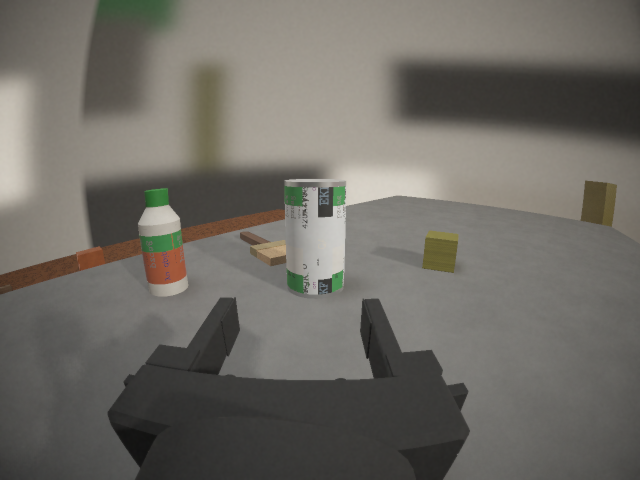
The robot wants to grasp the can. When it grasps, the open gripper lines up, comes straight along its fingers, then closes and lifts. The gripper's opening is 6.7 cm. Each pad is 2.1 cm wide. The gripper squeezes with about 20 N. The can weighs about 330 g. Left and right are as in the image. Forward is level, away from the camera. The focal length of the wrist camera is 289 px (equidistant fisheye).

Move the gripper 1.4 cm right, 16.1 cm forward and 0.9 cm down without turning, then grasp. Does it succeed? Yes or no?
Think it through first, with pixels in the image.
Open fingertips: (290, 247) and (353, 247)
Their height above the table: 5.2 cm
Way in: a finger hits the can at (289, 238).
Answer: No

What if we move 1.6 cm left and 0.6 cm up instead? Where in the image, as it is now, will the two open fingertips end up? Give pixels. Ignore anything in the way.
(210, 303) and (332, 306)

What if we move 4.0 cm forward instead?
(252, 285) and (353, 285)

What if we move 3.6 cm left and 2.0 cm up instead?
(174, 278) and (292, 282)

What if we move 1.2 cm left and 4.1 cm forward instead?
(236, 283) and (334, 284)

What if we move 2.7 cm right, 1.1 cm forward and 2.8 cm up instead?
(286, 259) and (409, 259)

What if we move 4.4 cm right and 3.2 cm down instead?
(319, 361) and (428, 356)

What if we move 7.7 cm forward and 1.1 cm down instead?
(264, 279) and (347, 279)

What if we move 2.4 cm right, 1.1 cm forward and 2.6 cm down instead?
(285, 343) and (394, 341)
